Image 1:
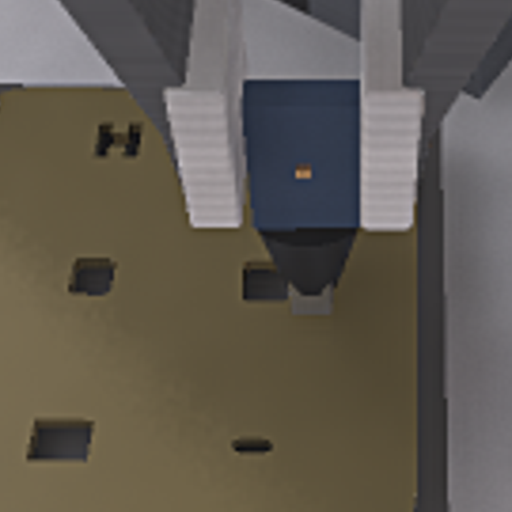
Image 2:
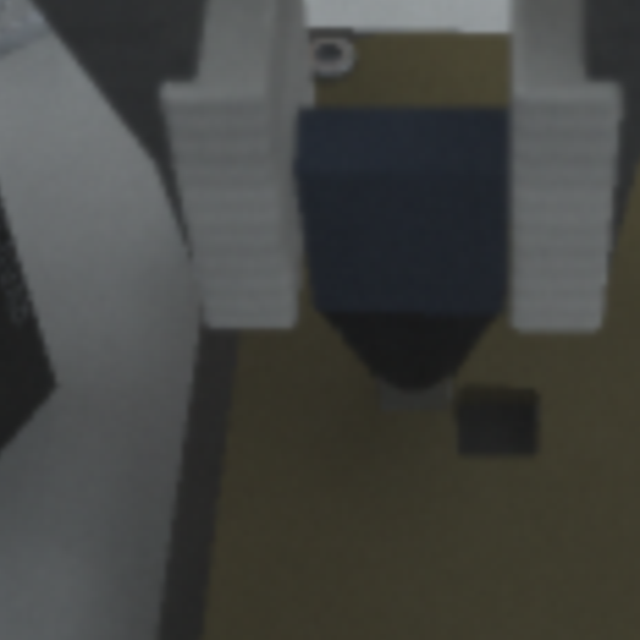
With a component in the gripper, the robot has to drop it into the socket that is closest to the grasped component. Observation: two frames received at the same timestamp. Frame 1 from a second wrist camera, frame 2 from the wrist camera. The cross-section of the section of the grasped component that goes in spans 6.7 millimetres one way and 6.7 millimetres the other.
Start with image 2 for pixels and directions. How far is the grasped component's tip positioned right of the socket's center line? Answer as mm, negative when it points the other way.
-8

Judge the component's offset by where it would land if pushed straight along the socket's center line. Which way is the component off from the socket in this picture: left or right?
left

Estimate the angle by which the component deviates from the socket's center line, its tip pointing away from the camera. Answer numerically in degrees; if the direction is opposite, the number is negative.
10

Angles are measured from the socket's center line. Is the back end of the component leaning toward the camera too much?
Yes

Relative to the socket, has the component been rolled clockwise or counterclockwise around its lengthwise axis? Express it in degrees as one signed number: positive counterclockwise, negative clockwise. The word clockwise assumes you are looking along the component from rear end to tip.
2

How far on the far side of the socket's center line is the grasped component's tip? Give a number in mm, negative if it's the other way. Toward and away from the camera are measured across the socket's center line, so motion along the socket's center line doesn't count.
4

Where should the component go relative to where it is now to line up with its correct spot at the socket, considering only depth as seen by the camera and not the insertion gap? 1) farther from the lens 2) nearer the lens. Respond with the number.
2

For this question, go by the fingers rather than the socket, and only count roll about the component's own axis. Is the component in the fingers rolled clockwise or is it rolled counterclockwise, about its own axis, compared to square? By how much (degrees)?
0 deg
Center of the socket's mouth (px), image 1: (266,280)
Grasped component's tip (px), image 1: (312,299)
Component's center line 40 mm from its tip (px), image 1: (302,106)
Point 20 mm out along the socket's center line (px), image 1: (257,210)
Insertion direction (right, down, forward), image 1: [0.01, 0.55, 0.83]
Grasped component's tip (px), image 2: (414,378)
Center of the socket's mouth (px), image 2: (497,420)
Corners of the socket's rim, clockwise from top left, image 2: (457,384), (540,387), (538,457), (453,454)
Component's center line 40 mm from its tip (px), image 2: (403,156)
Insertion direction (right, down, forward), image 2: [0.00, 0.57, 0.82]
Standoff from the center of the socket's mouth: 1 mm
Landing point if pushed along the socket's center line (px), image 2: (415,383)
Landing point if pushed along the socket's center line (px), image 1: (312,302)

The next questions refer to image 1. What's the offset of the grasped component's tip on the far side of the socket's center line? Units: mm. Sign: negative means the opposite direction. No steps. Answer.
-5

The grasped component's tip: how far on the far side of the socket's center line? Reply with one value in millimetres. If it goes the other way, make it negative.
-5

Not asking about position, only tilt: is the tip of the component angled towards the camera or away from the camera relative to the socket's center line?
Towards

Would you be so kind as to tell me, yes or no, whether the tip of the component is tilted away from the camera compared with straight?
No
